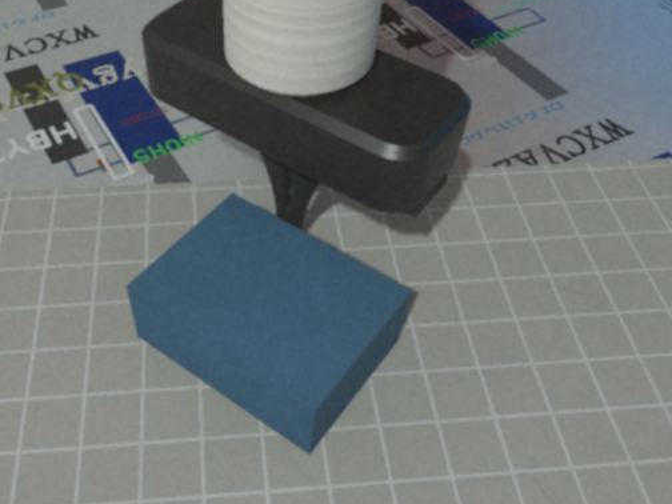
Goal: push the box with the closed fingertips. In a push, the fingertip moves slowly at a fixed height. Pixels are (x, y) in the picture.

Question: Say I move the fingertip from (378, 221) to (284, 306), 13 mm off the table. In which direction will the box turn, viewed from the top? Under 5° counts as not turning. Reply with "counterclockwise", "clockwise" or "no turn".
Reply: no turn
